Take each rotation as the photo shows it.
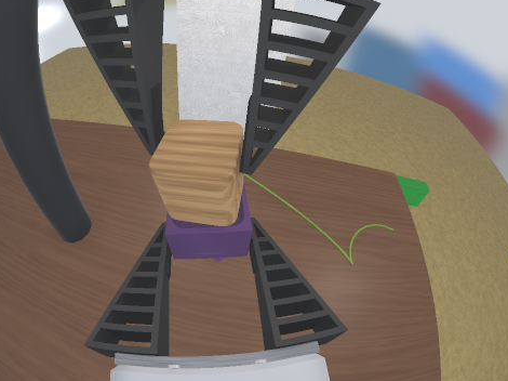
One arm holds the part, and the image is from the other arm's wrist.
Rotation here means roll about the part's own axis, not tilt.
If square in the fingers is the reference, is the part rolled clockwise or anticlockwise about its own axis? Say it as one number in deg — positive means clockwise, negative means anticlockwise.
-2.9
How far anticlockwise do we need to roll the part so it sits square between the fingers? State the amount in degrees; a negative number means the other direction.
-2.9
